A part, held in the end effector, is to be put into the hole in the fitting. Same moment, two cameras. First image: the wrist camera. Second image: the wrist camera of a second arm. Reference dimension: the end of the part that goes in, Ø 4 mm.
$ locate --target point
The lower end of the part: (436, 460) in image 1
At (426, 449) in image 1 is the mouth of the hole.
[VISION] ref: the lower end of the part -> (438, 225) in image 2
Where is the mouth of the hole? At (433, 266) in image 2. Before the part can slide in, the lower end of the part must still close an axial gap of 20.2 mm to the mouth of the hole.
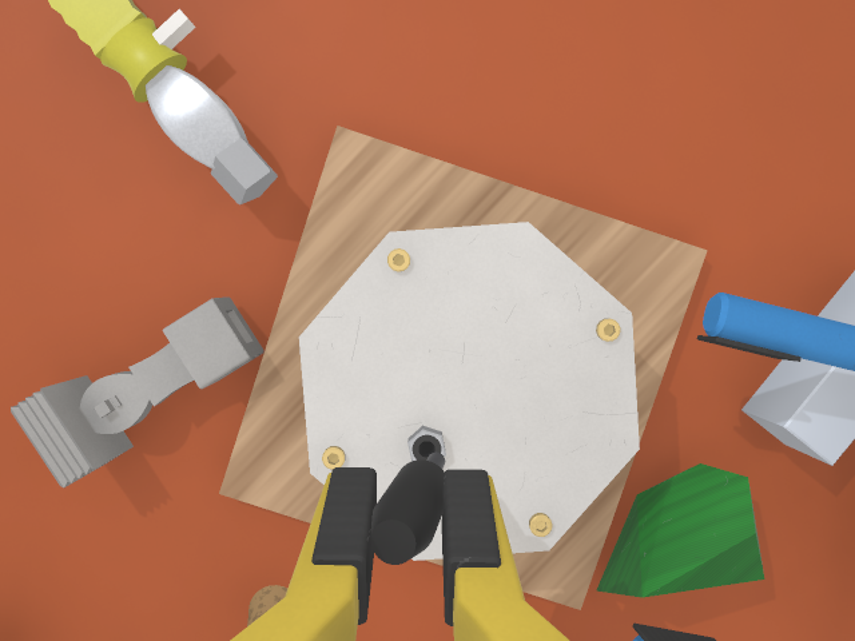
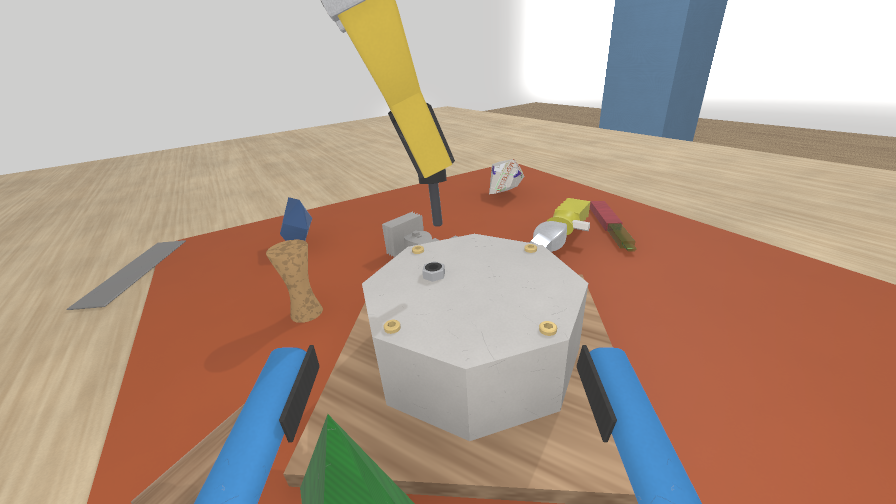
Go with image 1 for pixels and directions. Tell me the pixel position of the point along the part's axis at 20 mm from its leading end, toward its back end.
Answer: (420, 490)
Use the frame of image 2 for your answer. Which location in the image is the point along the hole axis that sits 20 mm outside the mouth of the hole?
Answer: (429, 225)
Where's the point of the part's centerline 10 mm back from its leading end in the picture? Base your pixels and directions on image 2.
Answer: (435, 201)
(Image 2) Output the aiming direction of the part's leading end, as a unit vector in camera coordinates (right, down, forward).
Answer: [0.10, 0.94, 0.32]
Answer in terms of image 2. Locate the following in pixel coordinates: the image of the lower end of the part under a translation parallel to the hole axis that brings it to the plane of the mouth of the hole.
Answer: (441, 267)
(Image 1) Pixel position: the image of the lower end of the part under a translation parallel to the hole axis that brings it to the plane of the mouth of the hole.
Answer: (435, 436)
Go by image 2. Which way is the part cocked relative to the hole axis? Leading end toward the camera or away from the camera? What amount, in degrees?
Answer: 10° toward
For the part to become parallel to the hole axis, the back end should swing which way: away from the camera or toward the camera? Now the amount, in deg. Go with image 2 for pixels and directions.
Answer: 10° toward
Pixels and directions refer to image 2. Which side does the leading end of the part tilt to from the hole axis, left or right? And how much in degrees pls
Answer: 2° right
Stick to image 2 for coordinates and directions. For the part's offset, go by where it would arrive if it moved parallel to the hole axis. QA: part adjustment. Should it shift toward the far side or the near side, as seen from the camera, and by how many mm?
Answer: Far side, 1.6 mm
